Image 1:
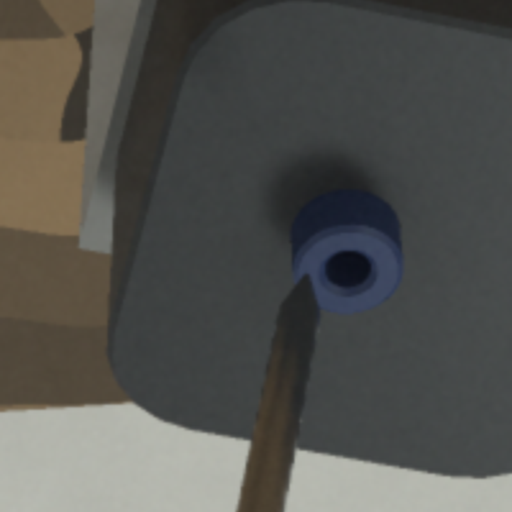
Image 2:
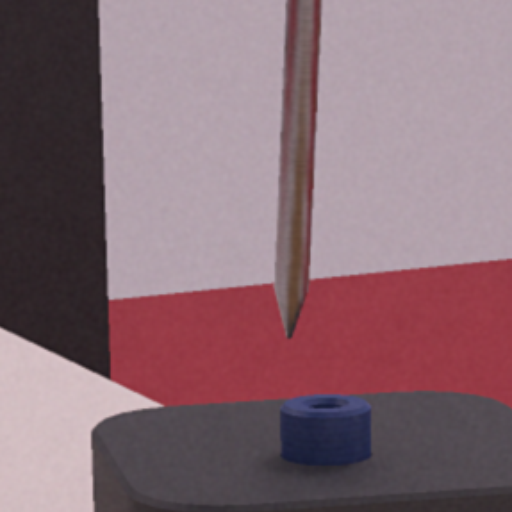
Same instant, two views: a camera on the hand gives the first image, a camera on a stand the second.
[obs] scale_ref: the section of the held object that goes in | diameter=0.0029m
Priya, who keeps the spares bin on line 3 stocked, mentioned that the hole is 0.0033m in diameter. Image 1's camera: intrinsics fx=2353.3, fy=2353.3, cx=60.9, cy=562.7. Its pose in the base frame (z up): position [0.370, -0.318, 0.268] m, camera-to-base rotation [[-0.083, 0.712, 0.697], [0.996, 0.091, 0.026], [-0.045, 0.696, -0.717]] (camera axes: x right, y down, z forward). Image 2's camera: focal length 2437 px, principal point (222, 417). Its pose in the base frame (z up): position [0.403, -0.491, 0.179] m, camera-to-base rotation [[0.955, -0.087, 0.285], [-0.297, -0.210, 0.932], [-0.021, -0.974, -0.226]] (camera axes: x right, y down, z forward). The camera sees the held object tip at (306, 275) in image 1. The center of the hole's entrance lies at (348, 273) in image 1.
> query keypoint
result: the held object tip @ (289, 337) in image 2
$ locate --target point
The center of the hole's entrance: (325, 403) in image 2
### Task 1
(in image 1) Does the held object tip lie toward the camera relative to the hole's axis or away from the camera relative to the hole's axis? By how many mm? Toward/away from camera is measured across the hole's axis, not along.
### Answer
5.3 mm toward
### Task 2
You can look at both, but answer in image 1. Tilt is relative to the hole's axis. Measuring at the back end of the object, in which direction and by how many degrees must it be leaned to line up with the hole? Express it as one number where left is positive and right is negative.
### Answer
-8.3°
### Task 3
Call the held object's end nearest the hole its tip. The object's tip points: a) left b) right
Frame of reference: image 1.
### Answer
b
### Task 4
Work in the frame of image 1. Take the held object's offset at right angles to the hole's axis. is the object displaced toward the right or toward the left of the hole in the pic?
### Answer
toward the left
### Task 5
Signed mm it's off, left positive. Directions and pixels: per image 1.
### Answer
2.9 mm
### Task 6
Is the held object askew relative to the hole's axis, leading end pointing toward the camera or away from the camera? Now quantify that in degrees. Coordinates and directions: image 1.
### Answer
1.2° away
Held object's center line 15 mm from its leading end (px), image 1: (279, 415)
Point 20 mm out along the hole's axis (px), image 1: (360, 457)
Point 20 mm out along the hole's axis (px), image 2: (322, 174)
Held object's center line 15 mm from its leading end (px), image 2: (296, 165)
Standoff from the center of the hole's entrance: 6.9 mm
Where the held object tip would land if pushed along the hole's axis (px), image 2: (290, 417)
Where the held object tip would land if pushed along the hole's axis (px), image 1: (303, 216)
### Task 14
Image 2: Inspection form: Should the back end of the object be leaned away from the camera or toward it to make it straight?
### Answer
The back end should be leaned 7.8° away from the camera.
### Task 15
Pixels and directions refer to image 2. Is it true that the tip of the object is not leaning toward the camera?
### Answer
Yes
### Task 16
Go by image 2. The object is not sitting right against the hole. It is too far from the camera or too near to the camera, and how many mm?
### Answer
Too near to the camera, by 5.2 mm.
